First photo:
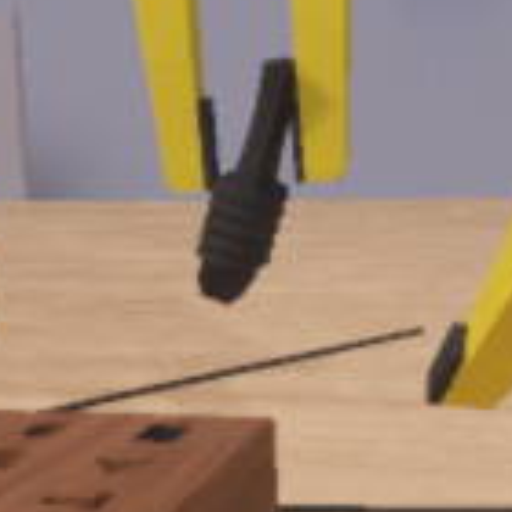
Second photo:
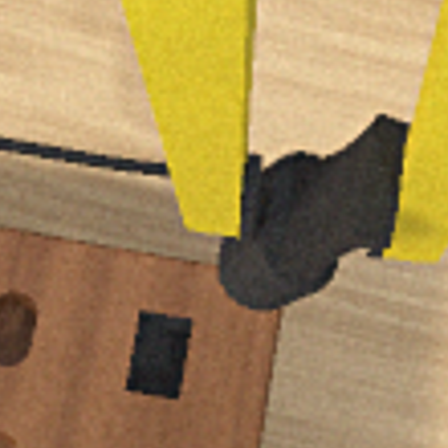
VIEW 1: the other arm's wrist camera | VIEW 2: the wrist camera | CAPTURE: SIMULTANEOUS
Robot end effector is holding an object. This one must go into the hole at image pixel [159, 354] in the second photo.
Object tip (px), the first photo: [221, 296]
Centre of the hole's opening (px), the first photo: [162, 433]
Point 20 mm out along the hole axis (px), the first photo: [157, 315]
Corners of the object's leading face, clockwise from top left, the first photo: [200, 296], [215, 286], [242, 296], [228, 306]
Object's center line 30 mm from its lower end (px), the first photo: [270, 123]
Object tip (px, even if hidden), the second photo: [242, 253]
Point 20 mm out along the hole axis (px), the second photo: [163, 313]
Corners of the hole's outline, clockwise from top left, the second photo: [139, 309], [193, 319], [179, 400], [124, 391]
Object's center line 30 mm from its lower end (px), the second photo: [343, 201]
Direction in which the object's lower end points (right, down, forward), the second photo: [-0.40, 0.16, 0.90]
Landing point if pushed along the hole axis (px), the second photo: [230, 303]
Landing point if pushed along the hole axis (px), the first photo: [225, 422]

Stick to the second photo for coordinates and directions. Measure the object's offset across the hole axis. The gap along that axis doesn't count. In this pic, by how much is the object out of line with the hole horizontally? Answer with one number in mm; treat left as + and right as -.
-9 mm

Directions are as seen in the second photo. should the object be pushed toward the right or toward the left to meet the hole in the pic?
toward the left

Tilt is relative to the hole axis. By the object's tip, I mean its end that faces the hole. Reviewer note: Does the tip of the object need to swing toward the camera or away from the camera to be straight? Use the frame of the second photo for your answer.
The tip needs to swing 3.6° toward the camera.

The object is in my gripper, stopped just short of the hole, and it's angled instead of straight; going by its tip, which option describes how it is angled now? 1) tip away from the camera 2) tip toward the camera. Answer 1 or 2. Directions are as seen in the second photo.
1

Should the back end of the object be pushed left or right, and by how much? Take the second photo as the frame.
Left, 18.5°

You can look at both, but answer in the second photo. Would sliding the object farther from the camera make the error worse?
Yes

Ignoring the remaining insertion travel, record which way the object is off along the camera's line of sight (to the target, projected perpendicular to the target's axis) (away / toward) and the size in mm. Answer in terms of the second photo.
Away, 9 mm

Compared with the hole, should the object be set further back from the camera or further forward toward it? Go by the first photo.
Further forward

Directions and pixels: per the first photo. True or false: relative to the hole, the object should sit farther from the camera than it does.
False
